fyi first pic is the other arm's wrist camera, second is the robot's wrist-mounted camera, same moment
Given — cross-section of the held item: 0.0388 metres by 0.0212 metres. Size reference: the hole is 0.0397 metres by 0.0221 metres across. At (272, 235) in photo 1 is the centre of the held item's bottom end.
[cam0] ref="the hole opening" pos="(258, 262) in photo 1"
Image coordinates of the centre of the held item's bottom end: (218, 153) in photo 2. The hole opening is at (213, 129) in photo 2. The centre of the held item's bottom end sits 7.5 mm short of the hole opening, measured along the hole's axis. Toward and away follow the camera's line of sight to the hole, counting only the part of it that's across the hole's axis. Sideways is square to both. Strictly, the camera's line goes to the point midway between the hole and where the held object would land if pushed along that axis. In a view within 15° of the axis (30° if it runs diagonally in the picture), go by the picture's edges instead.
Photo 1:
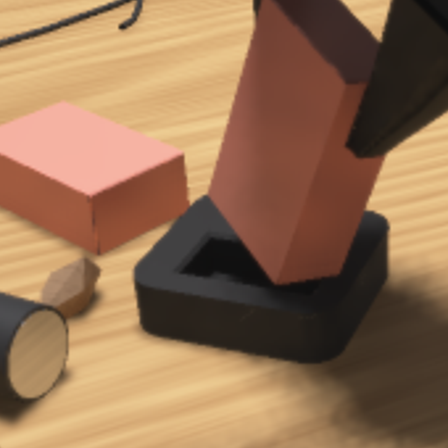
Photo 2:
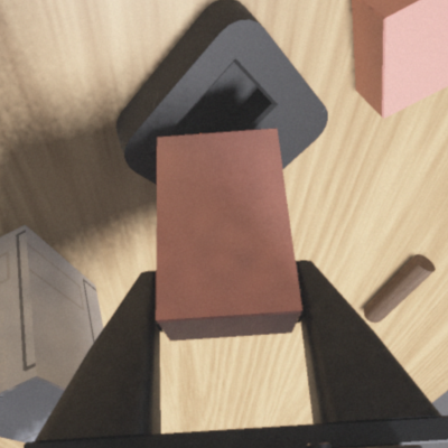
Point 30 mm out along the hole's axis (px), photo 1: (250, 163)
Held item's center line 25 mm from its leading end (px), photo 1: (297, 162)
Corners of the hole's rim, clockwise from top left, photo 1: (210, 233), (337, 253), (310, 293), (177, 270)
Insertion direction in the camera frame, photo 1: [0.01, 0.77, 0.63]
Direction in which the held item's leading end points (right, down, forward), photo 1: [-0.32, 0.66, 0.68]
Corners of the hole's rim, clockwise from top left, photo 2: (235, 63), (273, 105), (196, 182), (153, 154)
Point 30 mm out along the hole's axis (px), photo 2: (243, 184)
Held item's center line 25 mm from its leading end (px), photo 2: (222, 215)
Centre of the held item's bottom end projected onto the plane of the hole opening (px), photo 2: (212, 141)
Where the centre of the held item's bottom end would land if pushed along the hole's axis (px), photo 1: (273, 258)

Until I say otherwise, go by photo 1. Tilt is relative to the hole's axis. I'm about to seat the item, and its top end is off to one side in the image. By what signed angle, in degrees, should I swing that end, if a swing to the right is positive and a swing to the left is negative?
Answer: -18°

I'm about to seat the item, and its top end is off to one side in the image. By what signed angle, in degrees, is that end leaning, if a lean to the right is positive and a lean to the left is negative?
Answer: 18°

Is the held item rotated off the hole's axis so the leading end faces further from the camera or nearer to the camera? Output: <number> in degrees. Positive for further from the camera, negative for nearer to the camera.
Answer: 9

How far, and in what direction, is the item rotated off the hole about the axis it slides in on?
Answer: 37 degrees clockwise

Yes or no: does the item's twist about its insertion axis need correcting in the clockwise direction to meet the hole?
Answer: No

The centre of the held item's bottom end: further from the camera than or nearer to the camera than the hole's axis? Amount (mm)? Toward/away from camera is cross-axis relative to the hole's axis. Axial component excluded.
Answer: 1 mm further

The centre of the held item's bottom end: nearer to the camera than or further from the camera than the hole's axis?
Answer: Further

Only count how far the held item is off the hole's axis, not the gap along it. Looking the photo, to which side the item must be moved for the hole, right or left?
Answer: Left

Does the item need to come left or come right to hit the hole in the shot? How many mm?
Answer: Left, 4 mm

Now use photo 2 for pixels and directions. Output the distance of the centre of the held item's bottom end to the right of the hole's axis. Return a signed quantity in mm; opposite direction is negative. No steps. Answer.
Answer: -2

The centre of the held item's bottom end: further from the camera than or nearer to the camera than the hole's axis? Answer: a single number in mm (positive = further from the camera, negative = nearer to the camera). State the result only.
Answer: 4

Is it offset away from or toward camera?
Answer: Away
